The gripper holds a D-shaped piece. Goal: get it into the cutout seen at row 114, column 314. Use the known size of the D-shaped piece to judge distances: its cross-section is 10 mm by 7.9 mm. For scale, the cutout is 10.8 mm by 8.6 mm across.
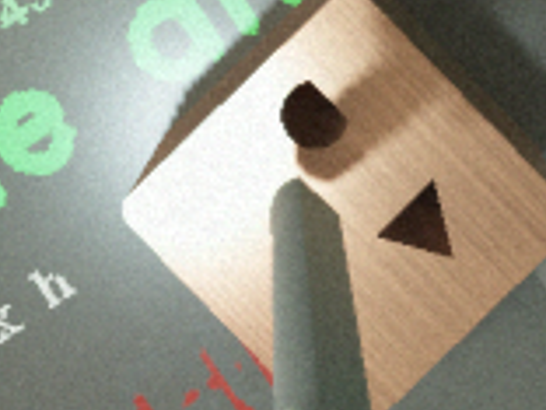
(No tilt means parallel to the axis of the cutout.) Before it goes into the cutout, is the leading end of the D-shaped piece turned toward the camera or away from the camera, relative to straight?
toward
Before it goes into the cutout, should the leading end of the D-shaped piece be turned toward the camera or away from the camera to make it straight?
away
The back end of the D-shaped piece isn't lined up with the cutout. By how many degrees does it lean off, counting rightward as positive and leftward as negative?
+5°
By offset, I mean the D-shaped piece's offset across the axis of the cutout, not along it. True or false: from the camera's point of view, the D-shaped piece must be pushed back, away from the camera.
False
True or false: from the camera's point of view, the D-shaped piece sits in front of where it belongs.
False
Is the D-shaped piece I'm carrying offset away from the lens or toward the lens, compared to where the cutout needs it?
It's offset away from the lens.
